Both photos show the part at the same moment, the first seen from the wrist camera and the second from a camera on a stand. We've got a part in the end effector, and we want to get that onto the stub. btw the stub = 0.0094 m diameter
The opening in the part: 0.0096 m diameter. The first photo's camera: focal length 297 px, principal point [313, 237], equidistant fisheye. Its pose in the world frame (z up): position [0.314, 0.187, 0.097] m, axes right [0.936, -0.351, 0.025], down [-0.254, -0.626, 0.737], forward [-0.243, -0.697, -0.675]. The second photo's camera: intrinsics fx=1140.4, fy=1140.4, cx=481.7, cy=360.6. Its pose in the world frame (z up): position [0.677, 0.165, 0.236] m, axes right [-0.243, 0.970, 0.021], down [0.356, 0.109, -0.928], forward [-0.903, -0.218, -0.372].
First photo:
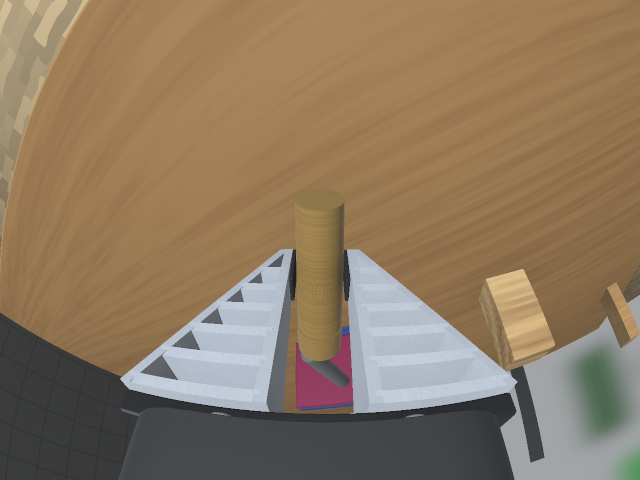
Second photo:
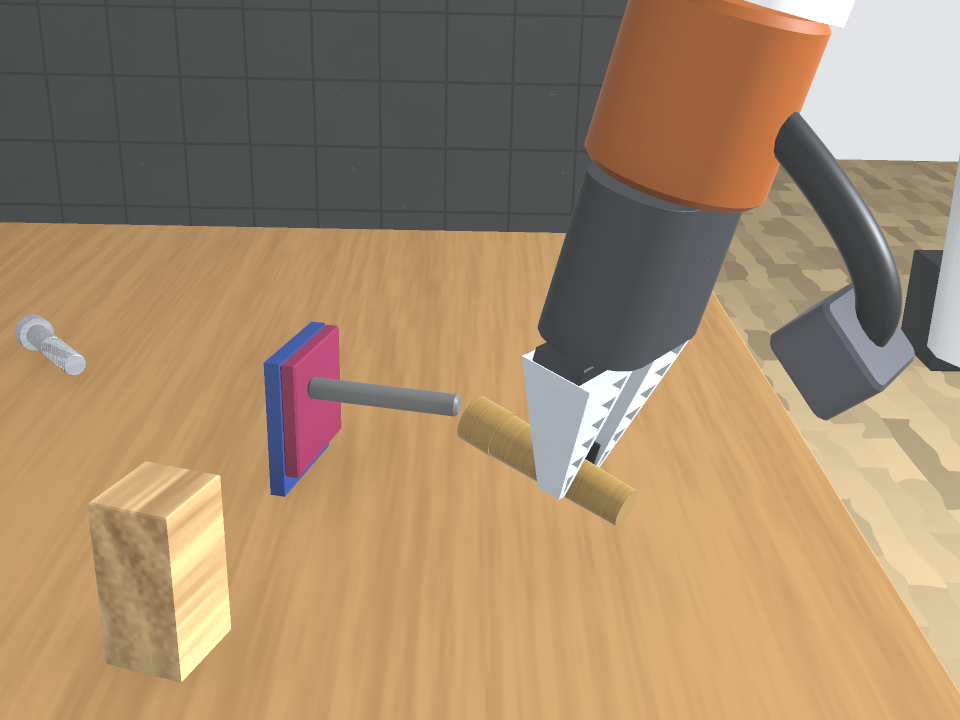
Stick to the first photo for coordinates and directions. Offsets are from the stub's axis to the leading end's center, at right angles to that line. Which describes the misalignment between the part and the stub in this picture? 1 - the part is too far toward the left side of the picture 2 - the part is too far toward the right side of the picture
2
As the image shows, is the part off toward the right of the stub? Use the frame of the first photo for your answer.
Yes
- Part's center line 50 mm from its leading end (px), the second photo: [574, 478]
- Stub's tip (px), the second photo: [459, 405]
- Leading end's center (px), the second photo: [471, 417]
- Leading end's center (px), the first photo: [319, 344]
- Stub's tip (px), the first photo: [308, 352]
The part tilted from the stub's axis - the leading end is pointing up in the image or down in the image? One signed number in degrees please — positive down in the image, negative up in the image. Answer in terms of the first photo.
14.7
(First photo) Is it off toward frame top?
Yes
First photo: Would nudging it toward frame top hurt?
Yes
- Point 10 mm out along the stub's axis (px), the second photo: [482, 408]
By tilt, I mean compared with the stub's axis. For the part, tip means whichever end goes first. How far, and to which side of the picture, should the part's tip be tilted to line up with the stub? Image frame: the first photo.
19.1° to the right
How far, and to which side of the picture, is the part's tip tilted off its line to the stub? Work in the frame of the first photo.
19.1° to the left
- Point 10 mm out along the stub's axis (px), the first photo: [300, 345]
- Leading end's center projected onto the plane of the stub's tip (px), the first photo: [324, 349]
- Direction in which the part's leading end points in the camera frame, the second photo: [-0.80, -0.45, 0.41]
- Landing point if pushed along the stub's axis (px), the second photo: [453, 415]
